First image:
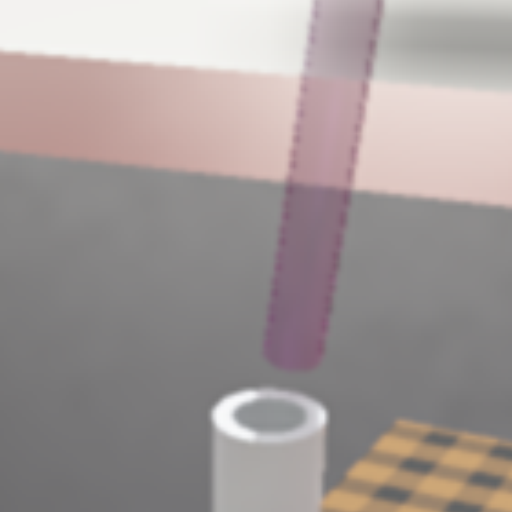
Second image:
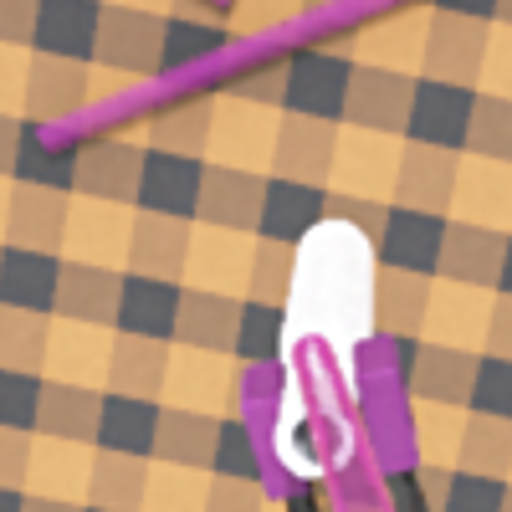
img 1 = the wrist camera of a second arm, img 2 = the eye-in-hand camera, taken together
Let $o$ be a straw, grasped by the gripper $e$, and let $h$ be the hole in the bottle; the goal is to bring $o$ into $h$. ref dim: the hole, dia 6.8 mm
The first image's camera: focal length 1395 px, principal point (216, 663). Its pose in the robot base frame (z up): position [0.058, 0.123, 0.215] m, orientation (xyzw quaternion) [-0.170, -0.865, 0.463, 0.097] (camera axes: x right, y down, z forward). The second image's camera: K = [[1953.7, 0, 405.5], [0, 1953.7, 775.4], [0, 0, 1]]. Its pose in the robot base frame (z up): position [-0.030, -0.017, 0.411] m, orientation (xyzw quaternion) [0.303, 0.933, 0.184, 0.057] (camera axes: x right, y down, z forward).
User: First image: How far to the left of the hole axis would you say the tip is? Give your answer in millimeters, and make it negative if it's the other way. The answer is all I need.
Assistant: -1.9
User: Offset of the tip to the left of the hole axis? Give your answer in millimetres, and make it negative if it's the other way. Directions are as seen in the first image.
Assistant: -1.9
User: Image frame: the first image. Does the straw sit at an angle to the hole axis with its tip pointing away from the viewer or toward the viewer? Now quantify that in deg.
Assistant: 2 deg away
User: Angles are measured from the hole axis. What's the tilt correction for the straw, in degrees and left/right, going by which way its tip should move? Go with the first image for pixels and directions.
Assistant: 6° right
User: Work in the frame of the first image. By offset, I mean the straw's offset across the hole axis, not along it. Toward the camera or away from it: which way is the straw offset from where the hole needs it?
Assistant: Away
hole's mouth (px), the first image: (269, 415)
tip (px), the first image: (292, 357)
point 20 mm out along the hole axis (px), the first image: (275, 185)
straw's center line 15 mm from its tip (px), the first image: (316, 199)
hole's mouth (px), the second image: (315, 439)
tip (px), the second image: (312, 354)
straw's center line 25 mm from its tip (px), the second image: (330, 410)
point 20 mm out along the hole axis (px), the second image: (310, 488)
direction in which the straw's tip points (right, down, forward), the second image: [-0.12, -0.44, 0.89]
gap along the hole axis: 0.5 mm
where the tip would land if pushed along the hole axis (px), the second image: (312, 353)
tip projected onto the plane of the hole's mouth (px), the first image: (291, 361)
